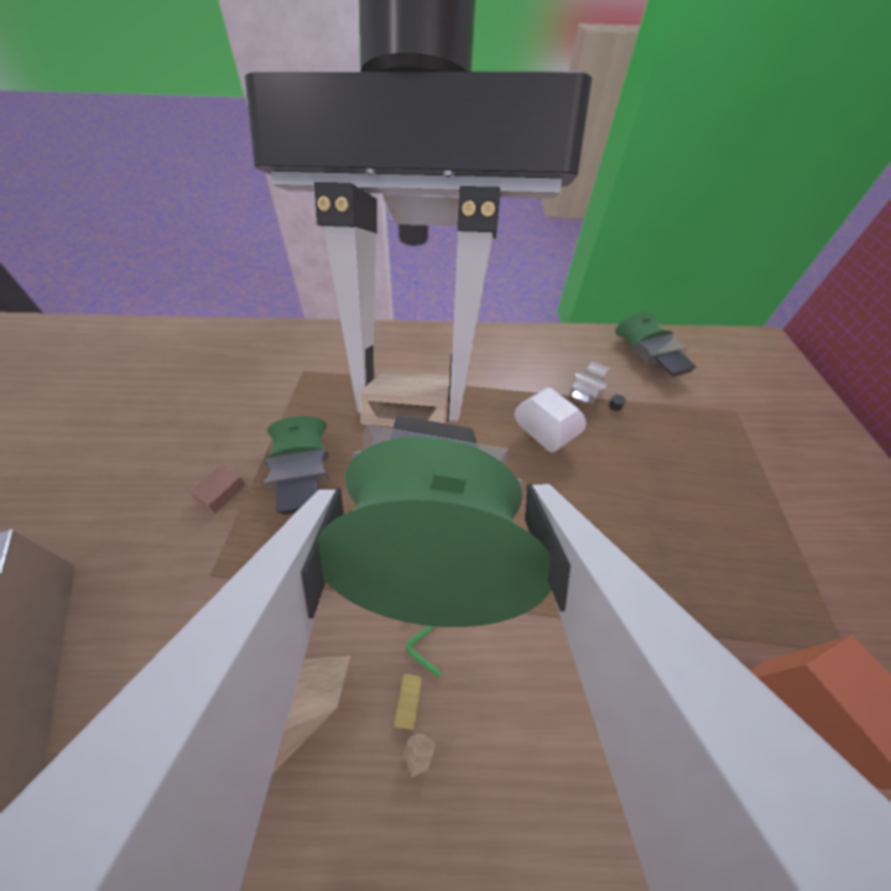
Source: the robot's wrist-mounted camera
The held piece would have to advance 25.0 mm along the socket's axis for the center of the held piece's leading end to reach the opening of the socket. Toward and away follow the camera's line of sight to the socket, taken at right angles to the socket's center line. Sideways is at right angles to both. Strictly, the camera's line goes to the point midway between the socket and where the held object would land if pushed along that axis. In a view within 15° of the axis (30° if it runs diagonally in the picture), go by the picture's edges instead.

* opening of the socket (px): (401, 411)
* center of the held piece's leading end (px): (433, 430)
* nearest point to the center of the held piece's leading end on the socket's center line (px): (390, 429)
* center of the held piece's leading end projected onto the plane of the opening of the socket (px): (440, 412)

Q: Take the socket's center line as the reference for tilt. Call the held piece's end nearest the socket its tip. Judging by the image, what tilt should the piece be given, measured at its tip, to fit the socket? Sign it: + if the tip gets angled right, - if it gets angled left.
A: 7°

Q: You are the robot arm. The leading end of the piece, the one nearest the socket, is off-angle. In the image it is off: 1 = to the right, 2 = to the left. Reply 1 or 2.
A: 2

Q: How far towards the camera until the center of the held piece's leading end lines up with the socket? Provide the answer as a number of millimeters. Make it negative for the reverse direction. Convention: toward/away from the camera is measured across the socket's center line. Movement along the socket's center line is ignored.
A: -9.5

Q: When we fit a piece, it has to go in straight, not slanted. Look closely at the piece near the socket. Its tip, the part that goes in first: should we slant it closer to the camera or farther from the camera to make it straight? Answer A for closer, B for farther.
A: A

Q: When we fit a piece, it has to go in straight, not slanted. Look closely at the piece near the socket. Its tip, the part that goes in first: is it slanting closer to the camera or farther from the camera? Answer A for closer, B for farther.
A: B

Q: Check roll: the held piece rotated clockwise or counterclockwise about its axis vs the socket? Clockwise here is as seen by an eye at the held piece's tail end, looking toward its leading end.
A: clockwise

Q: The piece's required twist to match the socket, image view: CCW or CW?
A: CCW

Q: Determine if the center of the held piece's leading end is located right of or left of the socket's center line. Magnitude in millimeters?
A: 17.2 mm right
